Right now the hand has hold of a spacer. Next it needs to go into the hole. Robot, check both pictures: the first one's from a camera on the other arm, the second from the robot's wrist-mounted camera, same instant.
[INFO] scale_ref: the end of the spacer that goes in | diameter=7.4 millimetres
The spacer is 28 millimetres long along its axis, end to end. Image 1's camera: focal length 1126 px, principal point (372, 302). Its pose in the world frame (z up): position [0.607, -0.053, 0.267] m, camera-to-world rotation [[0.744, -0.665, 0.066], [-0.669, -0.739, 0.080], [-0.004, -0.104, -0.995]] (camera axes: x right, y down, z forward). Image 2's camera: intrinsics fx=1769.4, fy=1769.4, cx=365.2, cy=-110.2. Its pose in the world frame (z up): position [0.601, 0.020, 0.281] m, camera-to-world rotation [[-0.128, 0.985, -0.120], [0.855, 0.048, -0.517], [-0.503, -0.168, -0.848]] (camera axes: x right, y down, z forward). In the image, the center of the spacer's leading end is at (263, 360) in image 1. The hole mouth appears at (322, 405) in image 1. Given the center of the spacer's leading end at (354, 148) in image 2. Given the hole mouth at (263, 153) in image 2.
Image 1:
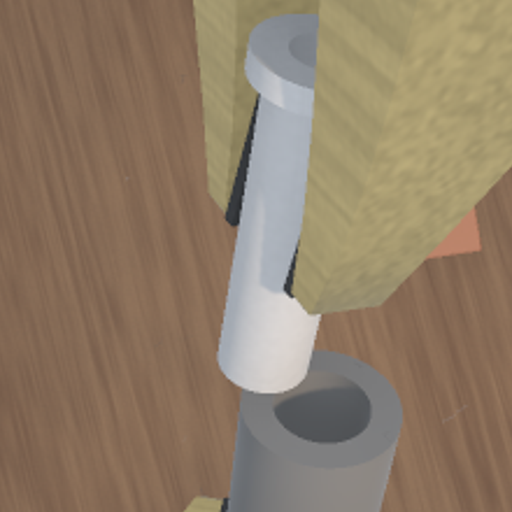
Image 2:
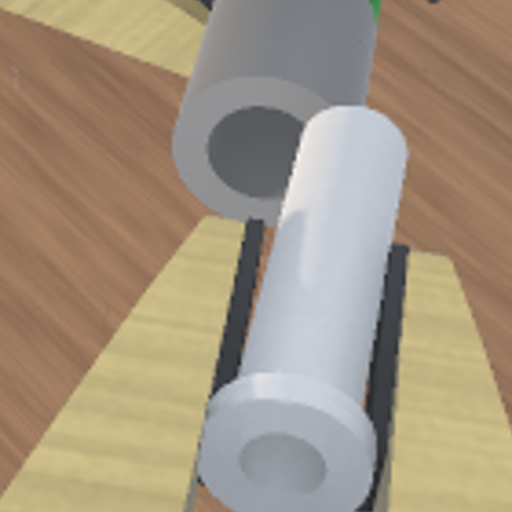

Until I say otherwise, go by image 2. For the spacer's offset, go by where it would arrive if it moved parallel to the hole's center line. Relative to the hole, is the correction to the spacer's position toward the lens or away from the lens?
Away from the lens
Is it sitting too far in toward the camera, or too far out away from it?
Too far in toward the camera
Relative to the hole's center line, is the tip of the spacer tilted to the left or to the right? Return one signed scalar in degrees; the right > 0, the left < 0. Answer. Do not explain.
2.1
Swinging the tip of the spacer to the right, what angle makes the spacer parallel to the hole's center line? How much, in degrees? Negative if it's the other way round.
-2.1
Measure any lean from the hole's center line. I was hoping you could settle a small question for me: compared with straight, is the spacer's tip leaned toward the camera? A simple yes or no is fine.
Yes
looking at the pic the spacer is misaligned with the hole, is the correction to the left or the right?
to the left
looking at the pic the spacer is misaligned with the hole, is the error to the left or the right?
to the right
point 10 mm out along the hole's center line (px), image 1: (339, 311)
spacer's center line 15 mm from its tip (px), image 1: (292, 214)
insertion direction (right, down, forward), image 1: [-0.16, 0.75, 0.64]
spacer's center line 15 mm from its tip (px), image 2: (320, 298)
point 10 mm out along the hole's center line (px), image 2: (241, 245)
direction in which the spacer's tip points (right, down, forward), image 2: [0.13, -0.49, 0.86]
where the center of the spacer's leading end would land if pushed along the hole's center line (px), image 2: (354, 145)
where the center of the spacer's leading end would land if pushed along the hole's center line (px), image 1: (262, 363)
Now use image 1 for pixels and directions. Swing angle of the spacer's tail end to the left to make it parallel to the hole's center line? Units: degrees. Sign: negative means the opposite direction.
2.8
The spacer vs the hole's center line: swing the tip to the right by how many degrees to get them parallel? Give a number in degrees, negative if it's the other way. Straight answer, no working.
2.8
